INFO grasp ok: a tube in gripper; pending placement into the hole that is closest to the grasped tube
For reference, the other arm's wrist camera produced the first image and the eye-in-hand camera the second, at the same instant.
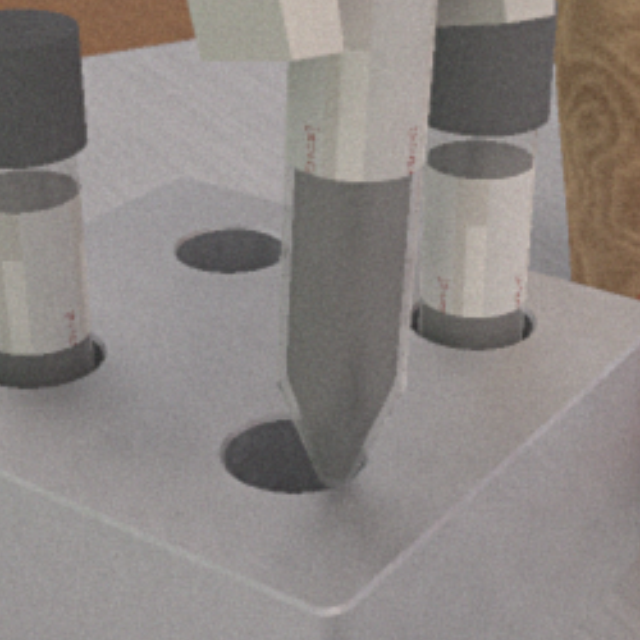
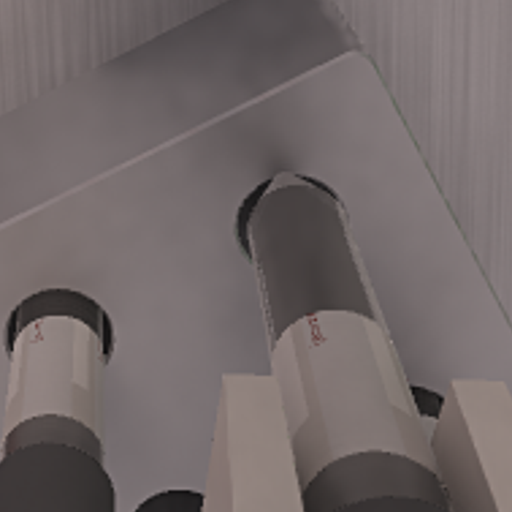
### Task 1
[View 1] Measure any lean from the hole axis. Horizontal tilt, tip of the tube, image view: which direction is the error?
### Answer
Left
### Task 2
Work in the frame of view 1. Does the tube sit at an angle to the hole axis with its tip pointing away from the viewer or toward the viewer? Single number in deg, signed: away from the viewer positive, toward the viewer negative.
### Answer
-1
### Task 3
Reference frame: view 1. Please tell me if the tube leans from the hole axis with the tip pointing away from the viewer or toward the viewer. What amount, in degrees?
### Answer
1° toward
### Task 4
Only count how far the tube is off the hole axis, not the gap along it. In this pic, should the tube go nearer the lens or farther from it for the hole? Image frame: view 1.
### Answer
Farther
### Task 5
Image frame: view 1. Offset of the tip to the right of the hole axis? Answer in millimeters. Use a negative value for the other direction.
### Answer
4.2
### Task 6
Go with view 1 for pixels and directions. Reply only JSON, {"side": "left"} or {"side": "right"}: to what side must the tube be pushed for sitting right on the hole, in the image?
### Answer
{"side": "left"}
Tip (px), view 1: (334, 479)
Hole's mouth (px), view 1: (294, 451)
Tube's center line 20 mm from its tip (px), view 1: (345, 302)
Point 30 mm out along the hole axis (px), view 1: (292, 186)
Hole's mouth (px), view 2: (291, 227)
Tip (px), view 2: (285, 182)
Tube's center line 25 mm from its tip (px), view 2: (317, 302)
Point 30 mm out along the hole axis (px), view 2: (347, 391)
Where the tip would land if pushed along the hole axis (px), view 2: (284, 181)
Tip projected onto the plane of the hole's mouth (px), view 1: (334, 481)
